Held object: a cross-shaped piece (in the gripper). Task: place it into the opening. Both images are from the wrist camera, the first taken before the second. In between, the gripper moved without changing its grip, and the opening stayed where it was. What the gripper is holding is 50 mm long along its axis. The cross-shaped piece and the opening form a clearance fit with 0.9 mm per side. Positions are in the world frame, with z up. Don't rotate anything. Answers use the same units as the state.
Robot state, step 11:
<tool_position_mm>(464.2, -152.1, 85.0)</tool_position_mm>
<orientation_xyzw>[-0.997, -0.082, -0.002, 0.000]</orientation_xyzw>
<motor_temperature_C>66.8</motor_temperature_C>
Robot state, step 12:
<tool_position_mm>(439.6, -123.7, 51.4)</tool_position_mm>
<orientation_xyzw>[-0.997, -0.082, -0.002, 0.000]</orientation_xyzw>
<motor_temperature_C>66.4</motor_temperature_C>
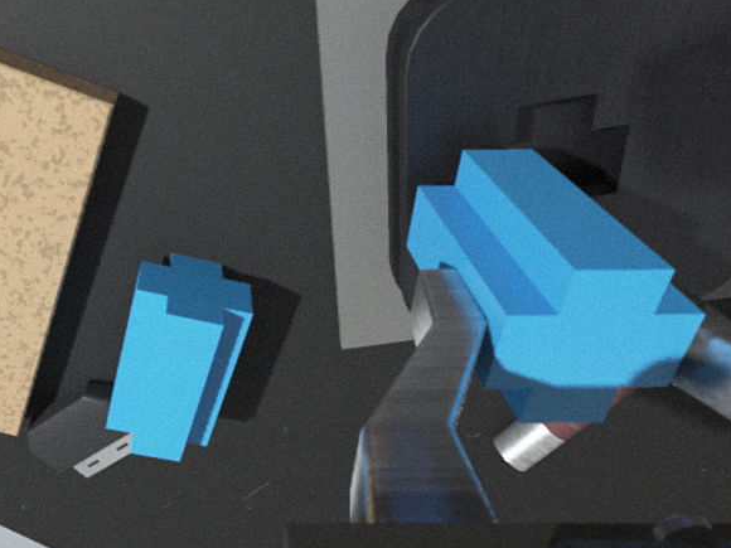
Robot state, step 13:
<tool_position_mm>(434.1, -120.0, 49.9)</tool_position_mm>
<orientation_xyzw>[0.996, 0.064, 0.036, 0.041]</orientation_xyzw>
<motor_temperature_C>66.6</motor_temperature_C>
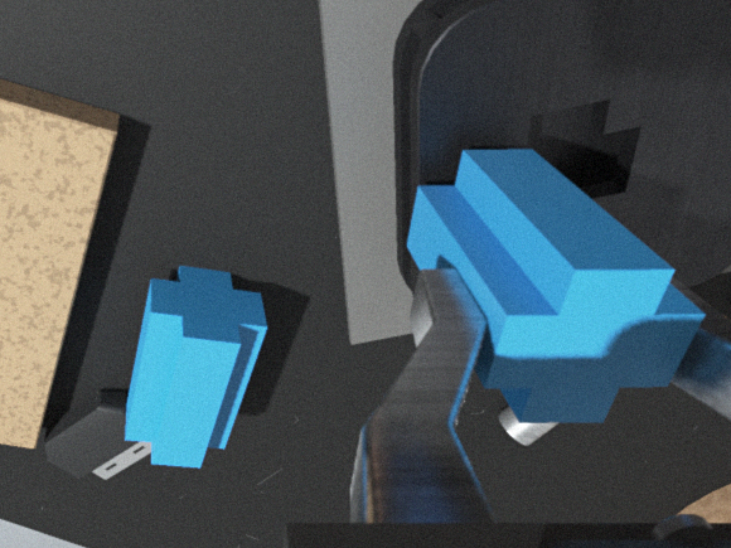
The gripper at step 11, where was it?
(464.2, -152.1, 85.0)
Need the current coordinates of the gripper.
(434.1, -120.0, 49.9)
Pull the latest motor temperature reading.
66.6 C
